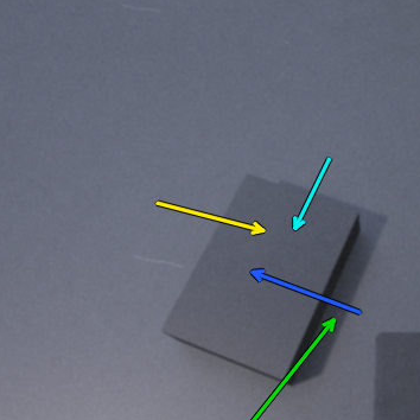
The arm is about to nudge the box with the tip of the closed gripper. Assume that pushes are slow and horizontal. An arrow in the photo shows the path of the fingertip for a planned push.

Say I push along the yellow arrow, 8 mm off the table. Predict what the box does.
It slides, and turns clockwise by about 15° (seen from above).
